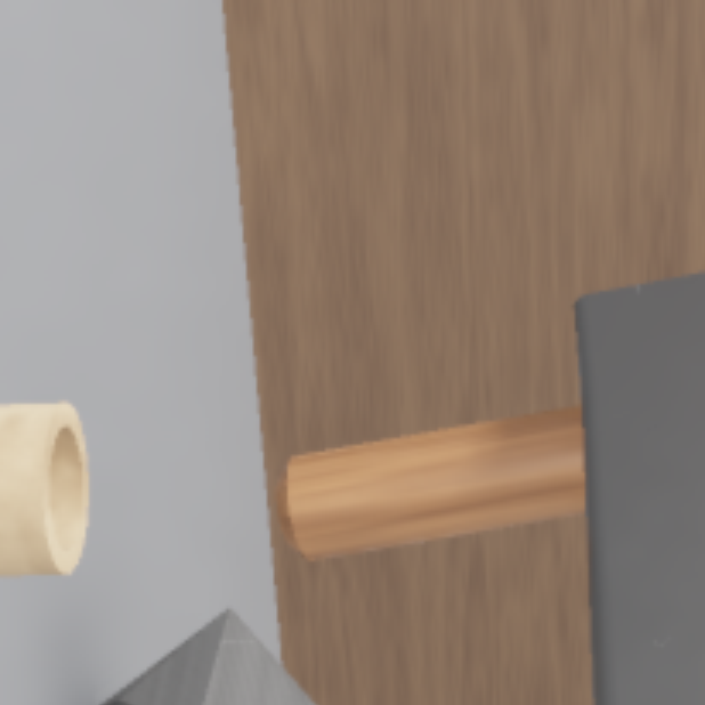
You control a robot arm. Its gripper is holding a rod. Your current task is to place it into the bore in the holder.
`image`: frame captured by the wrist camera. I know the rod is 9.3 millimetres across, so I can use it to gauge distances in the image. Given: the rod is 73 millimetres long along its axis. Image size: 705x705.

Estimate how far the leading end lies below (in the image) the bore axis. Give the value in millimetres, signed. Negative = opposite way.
2.7

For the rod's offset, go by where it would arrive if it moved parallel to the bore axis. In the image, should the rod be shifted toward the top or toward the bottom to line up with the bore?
Toward the top

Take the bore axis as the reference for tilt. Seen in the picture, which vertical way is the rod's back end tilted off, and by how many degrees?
Up, 8°

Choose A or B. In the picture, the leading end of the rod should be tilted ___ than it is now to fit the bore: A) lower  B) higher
B

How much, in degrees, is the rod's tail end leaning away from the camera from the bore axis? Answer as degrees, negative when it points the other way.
-7

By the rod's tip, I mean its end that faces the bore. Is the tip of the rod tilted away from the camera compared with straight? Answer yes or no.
yes

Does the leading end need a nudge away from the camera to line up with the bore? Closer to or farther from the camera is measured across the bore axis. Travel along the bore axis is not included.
no

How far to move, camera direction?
3.8 mm toward the camera.

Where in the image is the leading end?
(287, 511)

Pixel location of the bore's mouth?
(66, 487)

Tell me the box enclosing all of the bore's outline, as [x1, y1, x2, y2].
[49, 425, 82, 550]

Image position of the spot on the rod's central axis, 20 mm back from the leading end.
(509, 471)

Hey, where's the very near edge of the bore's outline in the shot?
(49, 487)

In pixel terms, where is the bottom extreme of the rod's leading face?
(292, 547)

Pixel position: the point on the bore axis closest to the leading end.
(280, 480)

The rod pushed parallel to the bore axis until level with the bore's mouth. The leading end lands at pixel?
(78, 518)
